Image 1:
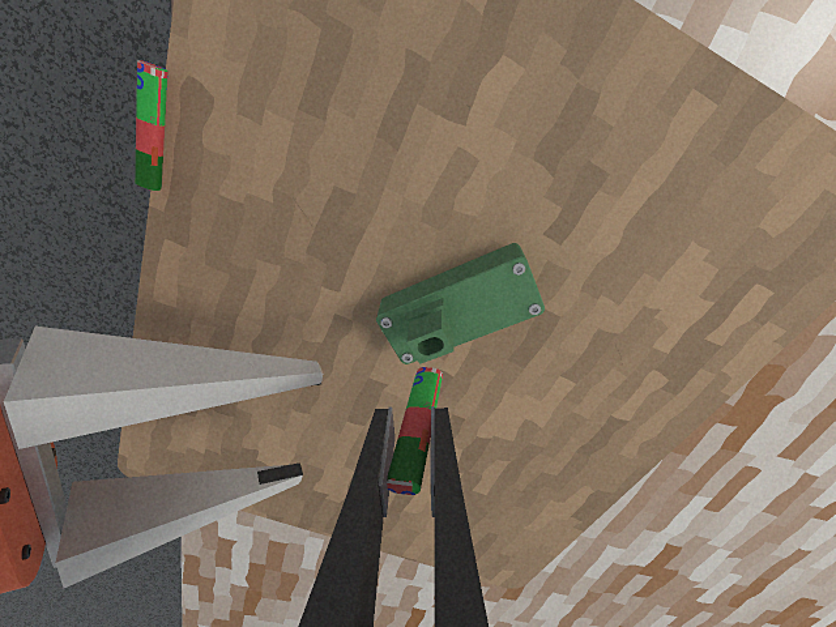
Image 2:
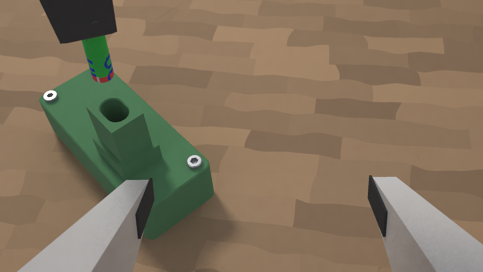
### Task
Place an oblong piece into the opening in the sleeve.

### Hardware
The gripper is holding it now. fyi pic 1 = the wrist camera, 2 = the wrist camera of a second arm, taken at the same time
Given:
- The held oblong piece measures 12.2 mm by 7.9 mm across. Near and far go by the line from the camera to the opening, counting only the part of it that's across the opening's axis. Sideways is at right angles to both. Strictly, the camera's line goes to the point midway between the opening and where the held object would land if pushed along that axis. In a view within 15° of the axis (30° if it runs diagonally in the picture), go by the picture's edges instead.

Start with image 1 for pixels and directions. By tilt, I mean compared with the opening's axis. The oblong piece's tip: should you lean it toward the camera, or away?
away
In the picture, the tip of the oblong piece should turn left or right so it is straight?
left
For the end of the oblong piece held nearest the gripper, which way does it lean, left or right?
left
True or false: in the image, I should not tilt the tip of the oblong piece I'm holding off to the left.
False
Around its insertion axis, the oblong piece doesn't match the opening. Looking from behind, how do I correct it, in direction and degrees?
Counter-clockwise by 24°
